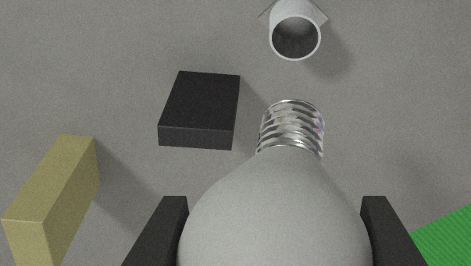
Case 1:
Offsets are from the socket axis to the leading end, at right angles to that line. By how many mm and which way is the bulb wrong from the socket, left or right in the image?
3.9 mm left
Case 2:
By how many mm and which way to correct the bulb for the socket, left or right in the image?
3.9 mm right
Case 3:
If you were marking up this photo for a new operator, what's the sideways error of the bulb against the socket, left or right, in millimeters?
Left, 3.9 mm
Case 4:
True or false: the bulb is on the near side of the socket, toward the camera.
True
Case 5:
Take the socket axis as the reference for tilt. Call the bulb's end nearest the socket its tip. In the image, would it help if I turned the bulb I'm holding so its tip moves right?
No
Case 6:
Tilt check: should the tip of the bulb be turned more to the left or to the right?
left
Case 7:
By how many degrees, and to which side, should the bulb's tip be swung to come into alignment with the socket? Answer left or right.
8 degrees, left
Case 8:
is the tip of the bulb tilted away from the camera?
no
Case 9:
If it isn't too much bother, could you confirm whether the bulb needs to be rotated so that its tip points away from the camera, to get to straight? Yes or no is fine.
Yes
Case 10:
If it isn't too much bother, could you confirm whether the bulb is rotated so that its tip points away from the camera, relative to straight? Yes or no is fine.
No
